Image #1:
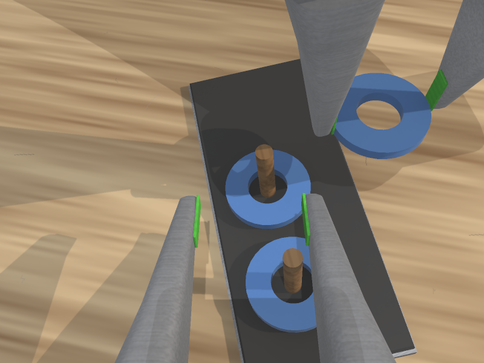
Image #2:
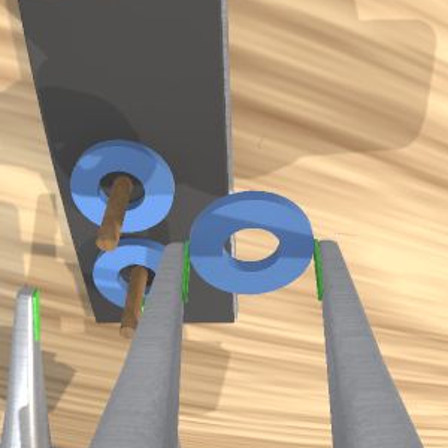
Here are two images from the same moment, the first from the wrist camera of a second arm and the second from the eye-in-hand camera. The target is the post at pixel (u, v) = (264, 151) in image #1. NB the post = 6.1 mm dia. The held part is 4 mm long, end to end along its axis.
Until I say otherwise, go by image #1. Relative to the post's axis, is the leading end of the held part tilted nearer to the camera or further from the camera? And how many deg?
Nearer, 0.8°
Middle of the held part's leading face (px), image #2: x=251, y=240
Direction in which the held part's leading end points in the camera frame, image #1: [0.06, 0.48, 0.87]
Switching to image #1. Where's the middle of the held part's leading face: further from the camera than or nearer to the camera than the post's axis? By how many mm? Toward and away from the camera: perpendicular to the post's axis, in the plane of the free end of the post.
Further, 15.8 mm
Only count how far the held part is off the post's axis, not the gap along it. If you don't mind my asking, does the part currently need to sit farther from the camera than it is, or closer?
closer
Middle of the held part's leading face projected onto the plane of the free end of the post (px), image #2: x=251, y=235
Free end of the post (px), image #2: x=106, y=243
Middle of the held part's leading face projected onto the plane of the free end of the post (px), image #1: x=376, y=121
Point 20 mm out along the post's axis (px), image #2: x=93, y=295
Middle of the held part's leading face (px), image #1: x=377, y=118
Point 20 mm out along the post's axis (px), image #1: x=260, y=117
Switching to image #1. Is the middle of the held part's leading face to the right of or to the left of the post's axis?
Right
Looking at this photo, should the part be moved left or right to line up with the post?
It should be moved left.
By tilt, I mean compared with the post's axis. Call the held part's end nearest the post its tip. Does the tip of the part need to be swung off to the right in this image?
Yes.
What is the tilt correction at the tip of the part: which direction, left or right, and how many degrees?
Right, 1.9°
